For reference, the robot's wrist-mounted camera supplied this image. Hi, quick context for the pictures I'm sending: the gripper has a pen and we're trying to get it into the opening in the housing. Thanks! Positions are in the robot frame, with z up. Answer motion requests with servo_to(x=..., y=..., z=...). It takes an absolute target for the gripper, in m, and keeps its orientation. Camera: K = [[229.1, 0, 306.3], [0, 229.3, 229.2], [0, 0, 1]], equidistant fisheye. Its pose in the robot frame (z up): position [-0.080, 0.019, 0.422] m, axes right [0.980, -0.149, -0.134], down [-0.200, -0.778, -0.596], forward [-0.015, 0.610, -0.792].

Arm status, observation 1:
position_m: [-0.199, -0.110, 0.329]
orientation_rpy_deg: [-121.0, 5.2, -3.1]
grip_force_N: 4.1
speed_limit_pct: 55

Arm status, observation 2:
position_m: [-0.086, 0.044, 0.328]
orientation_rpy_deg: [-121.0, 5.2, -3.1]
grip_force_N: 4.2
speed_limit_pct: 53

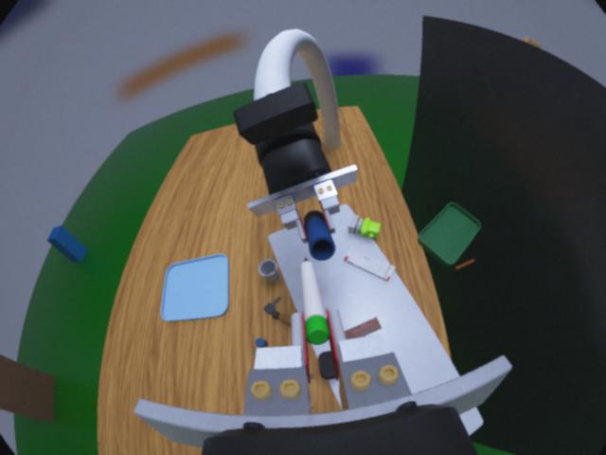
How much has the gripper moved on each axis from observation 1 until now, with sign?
[0.113, 0.154, -0.001]

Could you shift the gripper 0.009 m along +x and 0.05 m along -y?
servo_to(x=-0.077, y=-0.006, z=0.328)

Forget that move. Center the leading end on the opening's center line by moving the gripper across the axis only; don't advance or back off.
servo_to(x=-0.072, y=0.045, z=0.329)
